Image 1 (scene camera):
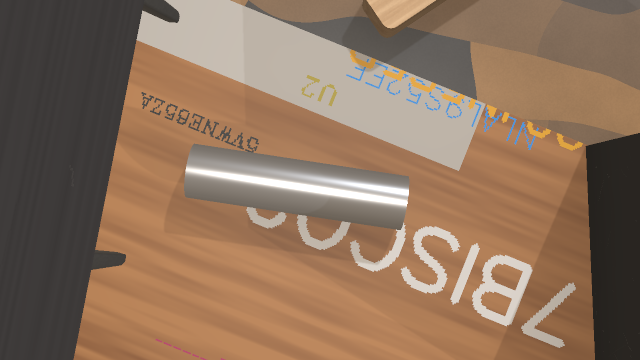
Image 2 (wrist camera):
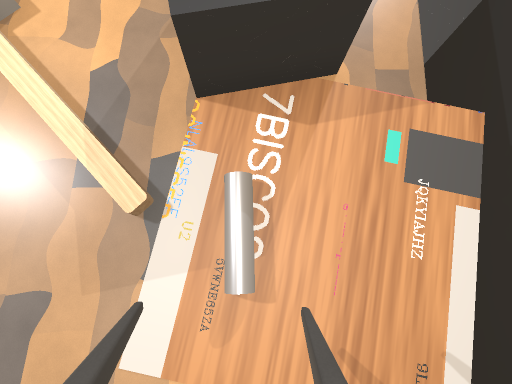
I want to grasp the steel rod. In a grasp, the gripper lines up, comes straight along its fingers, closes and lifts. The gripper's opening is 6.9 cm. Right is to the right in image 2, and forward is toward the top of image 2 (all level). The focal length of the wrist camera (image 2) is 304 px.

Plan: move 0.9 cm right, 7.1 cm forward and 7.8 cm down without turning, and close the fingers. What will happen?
The fingers miss it, and close on air.
